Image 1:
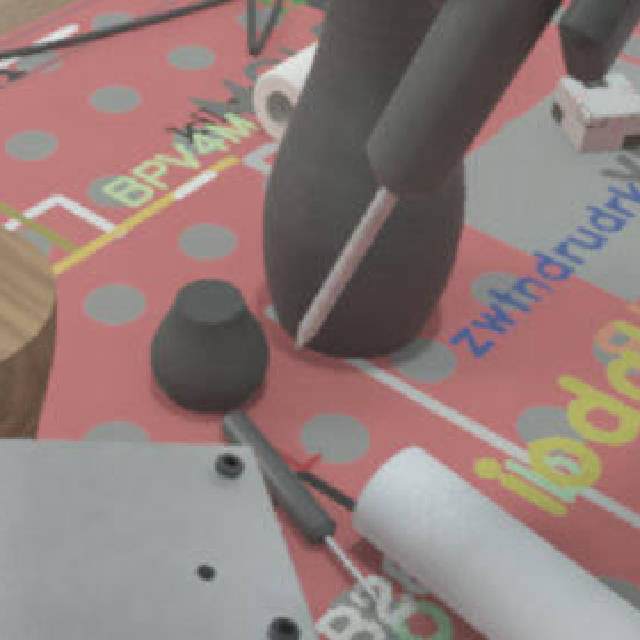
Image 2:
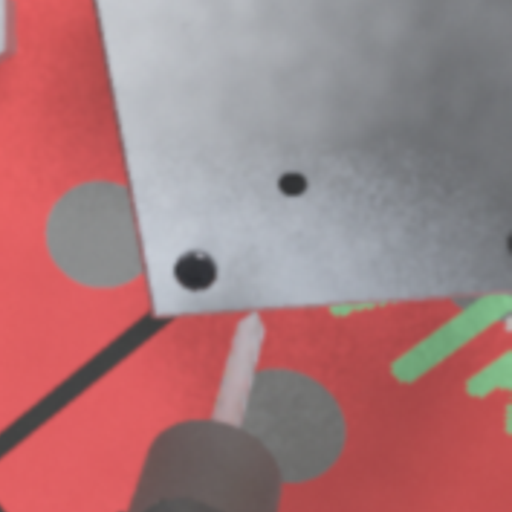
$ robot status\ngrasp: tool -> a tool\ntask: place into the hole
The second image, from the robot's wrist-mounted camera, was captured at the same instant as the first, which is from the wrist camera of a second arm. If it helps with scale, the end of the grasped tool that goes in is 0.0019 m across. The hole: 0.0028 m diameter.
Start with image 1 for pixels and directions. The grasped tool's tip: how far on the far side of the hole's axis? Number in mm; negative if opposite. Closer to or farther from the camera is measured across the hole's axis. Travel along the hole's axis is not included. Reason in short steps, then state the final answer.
Image 1: tip at (297, 347), hole at (206, 572)
Image 2: tip at (254, 313), hole at (292, 184)
Let g be the gap along the axis, d the offset away from image 1's camera, and s the offset to the right in image 1
s ≈ -0.3 mm
In image 1 it looks 26.0 mm out along the axis: 0.68 g + 0.74 d = 26.0
In image 2 it looks -1.5 mm across the axis (right is positive): 0.96 d - 0.28 s = -1.5
Solving: g = 40.0 mm, d = -1.6 mm
Answer: -1.6
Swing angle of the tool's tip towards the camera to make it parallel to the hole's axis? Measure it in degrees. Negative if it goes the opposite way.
1
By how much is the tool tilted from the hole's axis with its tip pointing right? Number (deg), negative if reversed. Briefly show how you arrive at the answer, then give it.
Tip at (297, 347)
30 mm back along its center line: (443, 102)
If it were straight, that would be at (406, 83)
The difference has a component of 41.5 px right
At about 11.43 px/mm, that's 41.5 / 11.43 = 3.6 mm
Its tail end leans asin(3.6 / 30) = 7° that way, so its tip points left
Answer: -7
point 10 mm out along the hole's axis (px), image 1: (226, 524)
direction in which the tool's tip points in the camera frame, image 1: [-0.37, 0.60, 0.71]
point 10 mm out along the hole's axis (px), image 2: (289, 212)
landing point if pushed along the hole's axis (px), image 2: (277, 175)
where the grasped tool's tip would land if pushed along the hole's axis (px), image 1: (200, 580)
